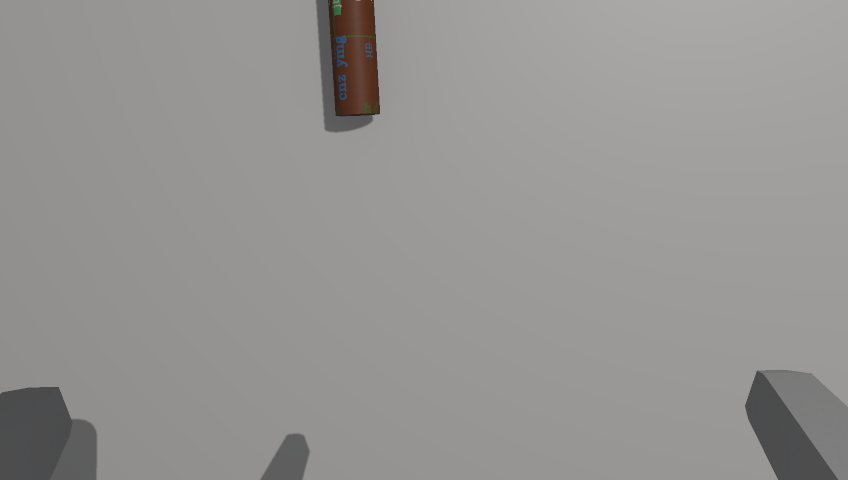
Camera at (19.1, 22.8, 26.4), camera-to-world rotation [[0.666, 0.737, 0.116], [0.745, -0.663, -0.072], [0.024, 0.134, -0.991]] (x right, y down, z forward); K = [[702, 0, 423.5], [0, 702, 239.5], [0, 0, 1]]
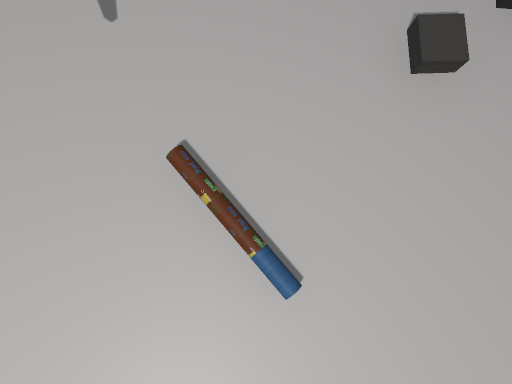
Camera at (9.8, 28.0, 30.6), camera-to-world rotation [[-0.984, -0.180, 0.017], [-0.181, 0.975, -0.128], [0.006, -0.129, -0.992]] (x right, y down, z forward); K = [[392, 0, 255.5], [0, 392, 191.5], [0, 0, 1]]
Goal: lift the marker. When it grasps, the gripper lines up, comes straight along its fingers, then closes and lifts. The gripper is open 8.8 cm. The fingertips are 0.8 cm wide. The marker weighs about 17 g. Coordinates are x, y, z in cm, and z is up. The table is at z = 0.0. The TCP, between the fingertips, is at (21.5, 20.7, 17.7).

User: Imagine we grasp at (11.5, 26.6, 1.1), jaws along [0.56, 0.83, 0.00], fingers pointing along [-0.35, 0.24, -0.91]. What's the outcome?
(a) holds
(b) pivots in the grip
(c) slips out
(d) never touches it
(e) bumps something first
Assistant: a
